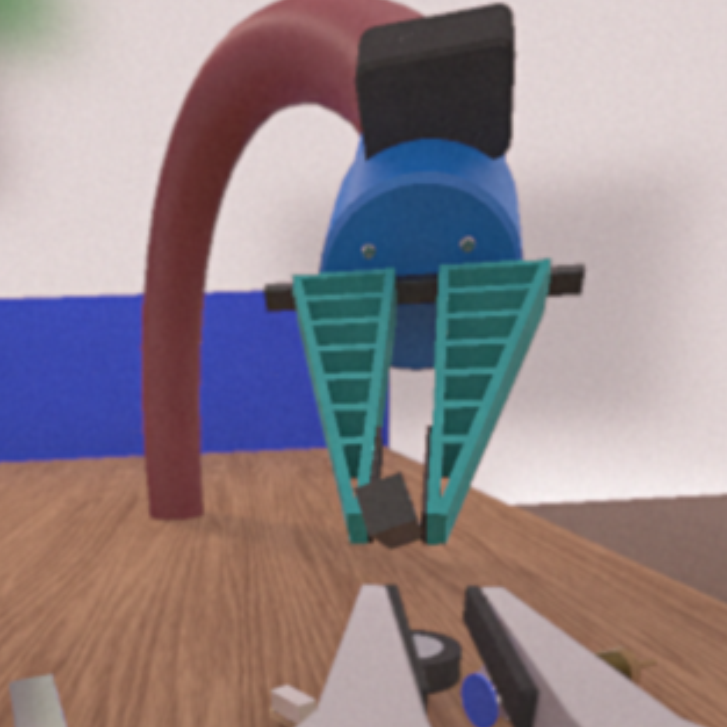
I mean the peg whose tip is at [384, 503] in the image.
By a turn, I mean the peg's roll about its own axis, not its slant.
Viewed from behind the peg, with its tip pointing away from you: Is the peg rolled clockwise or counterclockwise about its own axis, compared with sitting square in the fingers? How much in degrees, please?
19 deg clockwise
